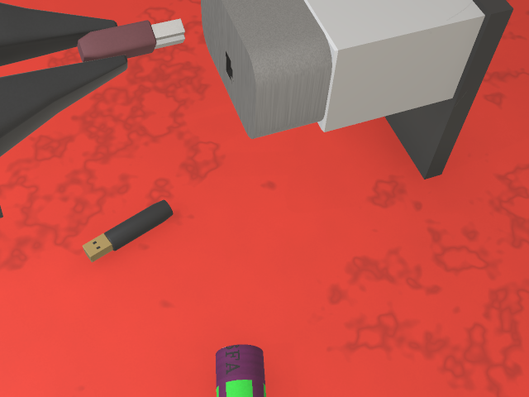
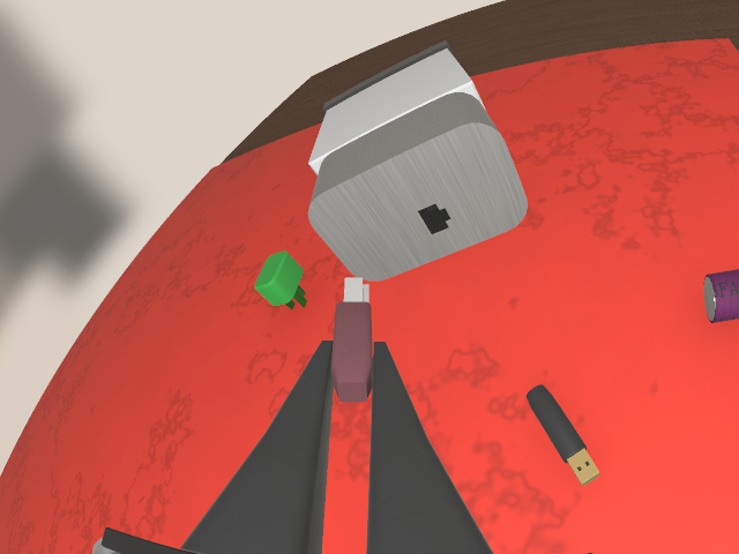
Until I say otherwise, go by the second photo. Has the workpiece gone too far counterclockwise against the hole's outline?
No
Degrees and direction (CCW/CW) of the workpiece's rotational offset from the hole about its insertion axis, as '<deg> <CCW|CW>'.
30 CW
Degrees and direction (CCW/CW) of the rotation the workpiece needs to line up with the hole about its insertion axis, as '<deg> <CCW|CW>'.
30 CCW
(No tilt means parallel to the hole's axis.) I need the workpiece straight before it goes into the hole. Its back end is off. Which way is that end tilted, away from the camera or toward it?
Toward the camera.
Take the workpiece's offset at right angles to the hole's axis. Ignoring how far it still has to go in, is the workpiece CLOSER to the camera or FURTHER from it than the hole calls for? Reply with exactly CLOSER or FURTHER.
FURTHER
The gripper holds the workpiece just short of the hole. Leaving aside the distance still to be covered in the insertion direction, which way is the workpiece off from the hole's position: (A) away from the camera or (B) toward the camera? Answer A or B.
A
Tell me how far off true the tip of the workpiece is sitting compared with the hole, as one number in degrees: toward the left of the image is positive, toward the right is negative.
3°
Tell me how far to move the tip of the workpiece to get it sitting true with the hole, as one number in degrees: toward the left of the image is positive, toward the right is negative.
-3°
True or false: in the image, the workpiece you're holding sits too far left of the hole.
True
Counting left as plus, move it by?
-30 mm
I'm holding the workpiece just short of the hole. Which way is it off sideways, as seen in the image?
Left.
